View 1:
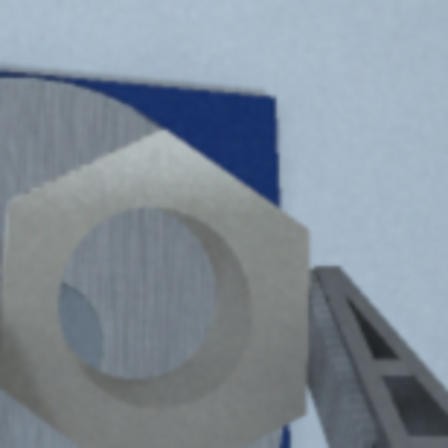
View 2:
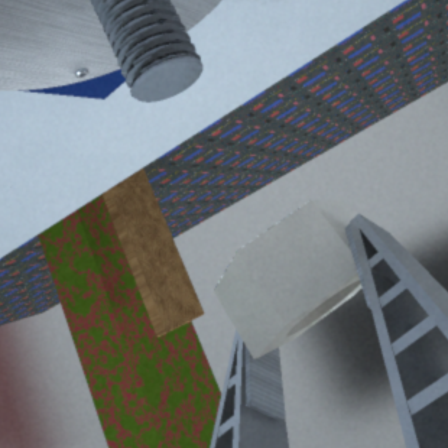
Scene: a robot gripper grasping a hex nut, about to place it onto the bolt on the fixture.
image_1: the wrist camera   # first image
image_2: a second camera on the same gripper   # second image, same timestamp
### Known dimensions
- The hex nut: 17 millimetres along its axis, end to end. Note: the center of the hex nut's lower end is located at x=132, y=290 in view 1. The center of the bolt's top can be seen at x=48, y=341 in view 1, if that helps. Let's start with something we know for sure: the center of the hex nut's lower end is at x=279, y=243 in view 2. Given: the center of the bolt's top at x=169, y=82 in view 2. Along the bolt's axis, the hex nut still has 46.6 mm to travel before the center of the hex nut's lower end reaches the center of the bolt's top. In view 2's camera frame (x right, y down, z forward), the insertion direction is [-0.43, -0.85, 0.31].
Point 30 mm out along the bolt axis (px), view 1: x=111, y=355
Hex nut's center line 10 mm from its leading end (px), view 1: x=145, y=299
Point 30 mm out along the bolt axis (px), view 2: x=219, y=189
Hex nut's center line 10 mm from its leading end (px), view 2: x=305, y=280
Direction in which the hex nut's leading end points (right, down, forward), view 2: [-0.53, -0.70, 0.47]
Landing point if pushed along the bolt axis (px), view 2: x=198, y=78
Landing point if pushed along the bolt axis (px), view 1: x=29, y=286
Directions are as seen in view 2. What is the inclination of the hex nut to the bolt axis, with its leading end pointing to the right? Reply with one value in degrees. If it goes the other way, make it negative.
-9
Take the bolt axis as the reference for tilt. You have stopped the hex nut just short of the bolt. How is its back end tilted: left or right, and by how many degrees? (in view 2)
Right, 9°
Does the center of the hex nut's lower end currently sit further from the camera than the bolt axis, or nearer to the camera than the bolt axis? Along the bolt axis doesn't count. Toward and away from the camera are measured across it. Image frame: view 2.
Further
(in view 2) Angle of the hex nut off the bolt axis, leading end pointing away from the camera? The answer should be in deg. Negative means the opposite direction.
+11
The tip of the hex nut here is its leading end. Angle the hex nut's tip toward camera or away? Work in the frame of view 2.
toward
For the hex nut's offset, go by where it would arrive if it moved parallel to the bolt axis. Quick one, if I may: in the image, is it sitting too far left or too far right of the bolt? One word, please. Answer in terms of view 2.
right
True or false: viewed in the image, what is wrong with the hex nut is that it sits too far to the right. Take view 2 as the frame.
True
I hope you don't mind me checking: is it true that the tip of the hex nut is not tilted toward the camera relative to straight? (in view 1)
Yes
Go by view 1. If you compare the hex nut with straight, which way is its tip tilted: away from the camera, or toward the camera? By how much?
Away from the camera, 13 degrees
